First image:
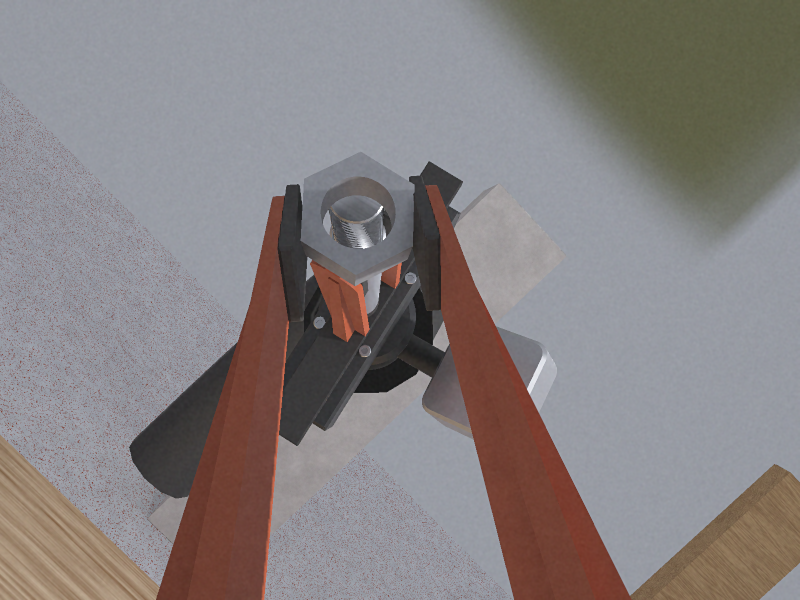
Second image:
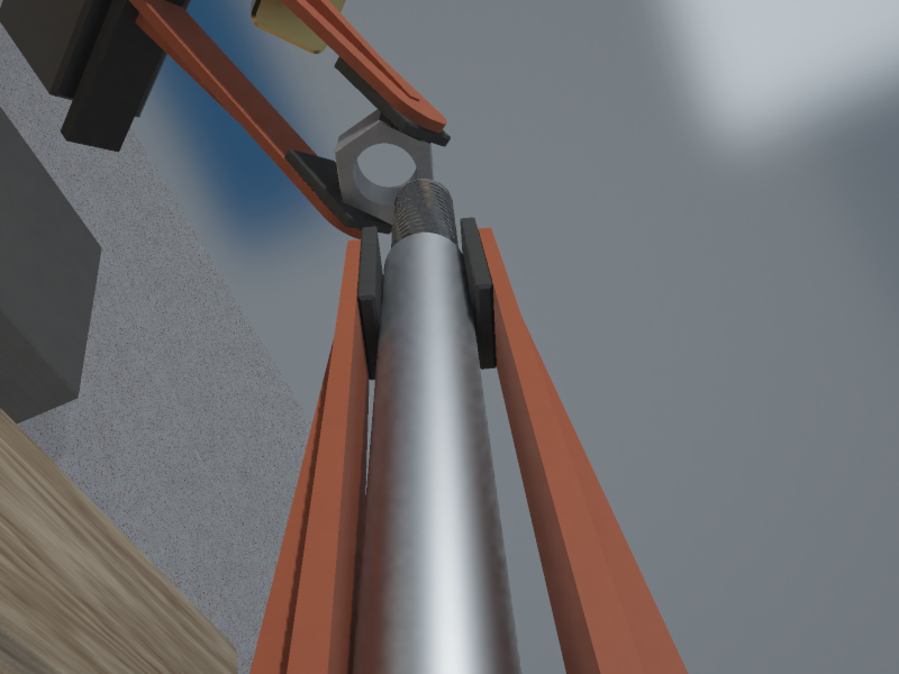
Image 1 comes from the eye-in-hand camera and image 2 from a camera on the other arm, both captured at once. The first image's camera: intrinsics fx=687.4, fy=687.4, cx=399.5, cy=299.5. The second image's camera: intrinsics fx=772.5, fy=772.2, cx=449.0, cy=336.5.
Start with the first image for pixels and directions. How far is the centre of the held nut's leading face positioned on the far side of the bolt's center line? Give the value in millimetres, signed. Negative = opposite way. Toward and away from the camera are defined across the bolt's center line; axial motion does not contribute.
-9

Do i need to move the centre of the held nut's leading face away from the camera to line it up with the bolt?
Yes
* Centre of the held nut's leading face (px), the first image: [357, 228]
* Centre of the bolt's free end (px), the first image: [356, 195]
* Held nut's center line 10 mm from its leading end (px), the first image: [358, 212]
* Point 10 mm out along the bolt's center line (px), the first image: [355, 177]
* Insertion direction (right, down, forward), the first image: [-0.05, 0.17, 0.98]
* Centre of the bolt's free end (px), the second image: [423, 206]
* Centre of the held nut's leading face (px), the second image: [385, 174]
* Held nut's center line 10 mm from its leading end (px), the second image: [387, 158]
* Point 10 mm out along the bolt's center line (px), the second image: [422, 189]
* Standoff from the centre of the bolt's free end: 7 mm
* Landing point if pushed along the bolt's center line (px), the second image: [384, 185]
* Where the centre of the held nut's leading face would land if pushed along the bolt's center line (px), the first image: [357, 237]
